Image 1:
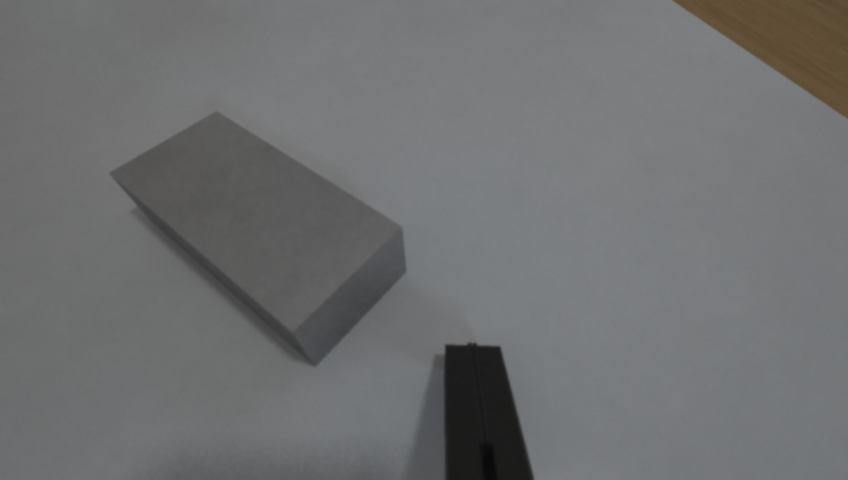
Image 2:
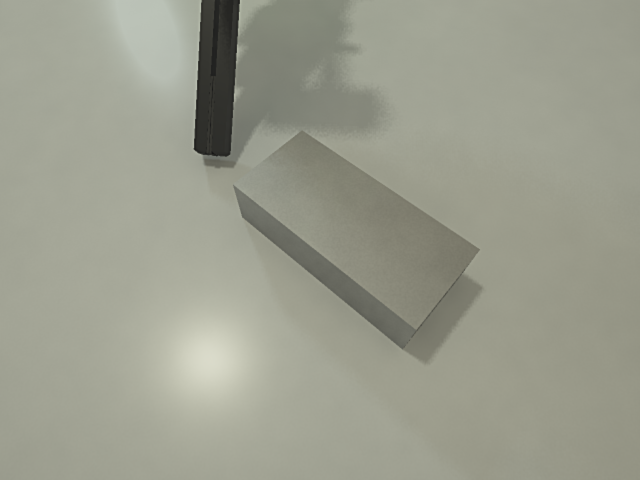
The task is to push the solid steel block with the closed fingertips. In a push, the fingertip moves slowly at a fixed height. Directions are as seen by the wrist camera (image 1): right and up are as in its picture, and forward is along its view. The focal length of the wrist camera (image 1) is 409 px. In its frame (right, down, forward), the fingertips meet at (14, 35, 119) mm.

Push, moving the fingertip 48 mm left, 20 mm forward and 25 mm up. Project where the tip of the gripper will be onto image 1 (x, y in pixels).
(322, 268)

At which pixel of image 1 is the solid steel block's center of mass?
(259, 222)

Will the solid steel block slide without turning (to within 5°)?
Yes.
